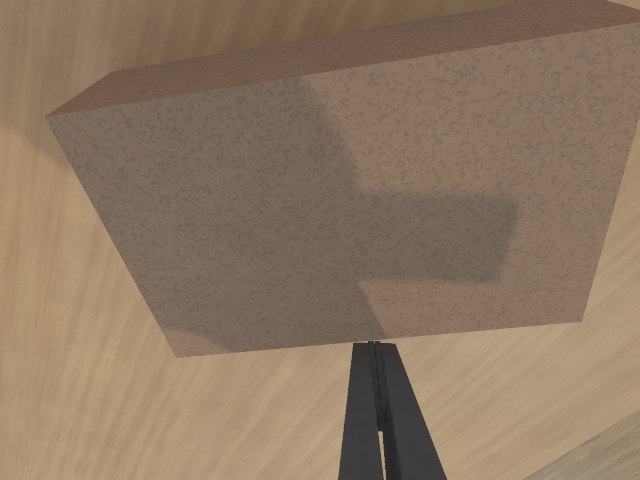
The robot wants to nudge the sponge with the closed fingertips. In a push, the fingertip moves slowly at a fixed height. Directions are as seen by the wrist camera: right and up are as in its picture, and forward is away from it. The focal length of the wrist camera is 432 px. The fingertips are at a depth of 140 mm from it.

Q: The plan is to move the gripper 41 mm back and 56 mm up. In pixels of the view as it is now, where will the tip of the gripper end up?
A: [395, 155]

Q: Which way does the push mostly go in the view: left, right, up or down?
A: up

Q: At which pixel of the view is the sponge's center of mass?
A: [351, 199]

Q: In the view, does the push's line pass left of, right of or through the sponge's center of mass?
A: Right of it

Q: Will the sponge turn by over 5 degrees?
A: Yes.

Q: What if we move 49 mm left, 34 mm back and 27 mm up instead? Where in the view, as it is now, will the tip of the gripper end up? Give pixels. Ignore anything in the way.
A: [190, 280]

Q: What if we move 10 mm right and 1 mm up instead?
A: [403, 351]
